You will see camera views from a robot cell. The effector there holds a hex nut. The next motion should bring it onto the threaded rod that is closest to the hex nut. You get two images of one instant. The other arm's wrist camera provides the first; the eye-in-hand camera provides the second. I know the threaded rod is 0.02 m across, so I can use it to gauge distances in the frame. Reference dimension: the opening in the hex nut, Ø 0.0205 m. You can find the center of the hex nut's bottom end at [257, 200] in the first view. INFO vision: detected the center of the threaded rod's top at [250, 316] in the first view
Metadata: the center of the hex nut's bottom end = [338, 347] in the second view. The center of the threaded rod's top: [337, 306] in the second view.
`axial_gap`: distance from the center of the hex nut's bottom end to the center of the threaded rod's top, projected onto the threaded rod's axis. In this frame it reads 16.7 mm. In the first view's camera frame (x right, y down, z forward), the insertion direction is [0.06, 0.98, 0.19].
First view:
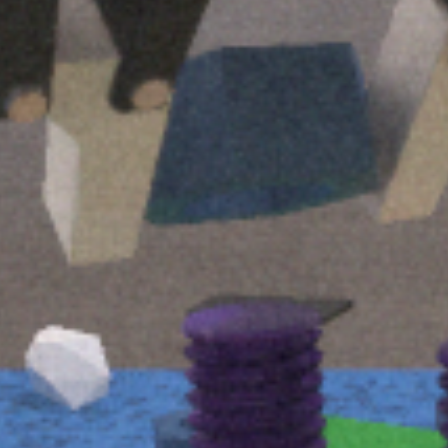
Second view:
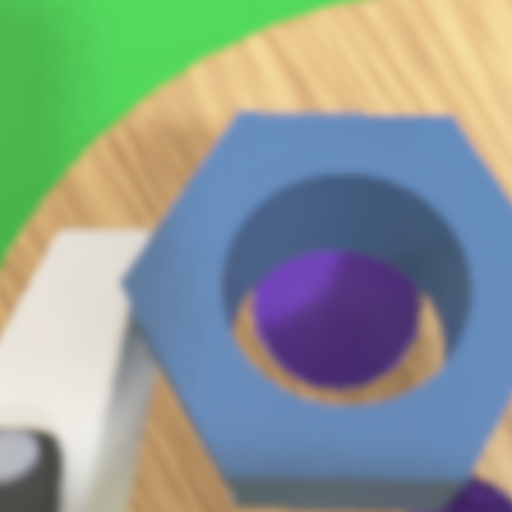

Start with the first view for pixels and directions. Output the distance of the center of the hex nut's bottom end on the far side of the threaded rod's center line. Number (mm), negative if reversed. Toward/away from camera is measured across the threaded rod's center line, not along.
-4
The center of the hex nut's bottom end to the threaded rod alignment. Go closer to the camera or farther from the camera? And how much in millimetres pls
farther, 4 mm
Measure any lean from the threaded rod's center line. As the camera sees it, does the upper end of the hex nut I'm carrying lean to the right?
No
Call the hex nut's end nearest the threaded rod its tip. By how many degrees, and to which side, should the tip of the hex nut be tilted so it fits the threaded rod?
4° to the left
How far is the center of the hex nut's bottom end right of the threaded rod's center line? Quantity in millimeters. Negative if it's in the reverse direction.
2
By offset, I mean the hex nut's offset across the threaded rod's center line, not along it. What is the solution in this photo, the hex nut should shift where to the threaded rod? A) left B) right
A
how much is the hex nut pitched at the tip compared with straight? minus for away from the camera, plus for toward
+18°
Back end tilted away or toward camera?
away
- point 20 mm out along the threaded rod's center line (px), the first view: [242, 172]
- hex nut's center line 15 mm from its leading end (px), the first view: [242, 91]
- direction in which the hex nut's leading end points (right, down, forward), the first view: [0.13, 0.98, -0.12]
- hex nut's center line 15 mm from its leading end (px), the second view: [346, 293]
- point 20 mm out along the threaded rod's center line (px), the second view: [336, 299]
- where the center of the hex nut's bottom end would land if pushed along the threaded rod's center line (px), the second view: [338, 346]
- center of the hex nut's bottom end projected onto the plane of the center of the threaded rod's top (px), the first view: [265, 322]
